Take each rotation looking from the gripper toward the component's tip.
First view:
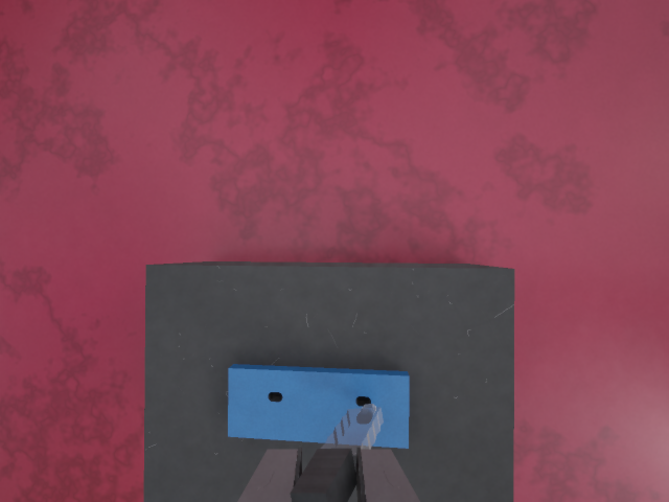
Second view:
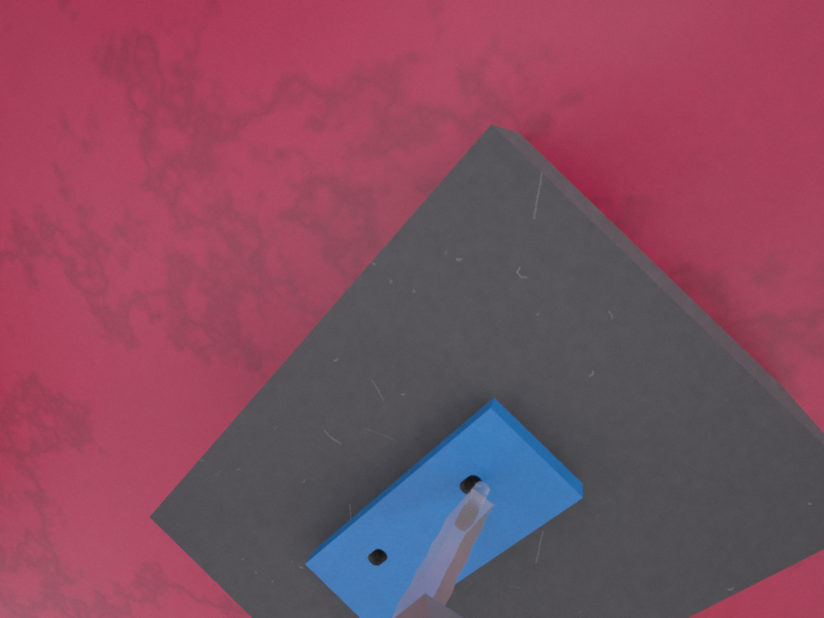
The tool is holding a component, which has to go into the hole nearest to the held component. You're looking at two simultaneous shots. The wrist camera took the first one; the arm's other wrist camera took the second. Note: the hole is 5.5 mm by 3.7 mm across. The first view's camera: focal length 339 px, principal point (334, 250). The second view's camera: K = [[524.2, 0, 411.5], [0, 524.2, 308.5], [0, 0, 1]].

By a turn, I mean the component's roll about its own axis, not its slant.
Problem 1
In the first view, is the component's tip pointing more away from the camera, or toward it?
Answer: Away
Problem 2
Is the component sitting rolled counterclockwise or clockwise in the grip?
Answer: Counterclockwise
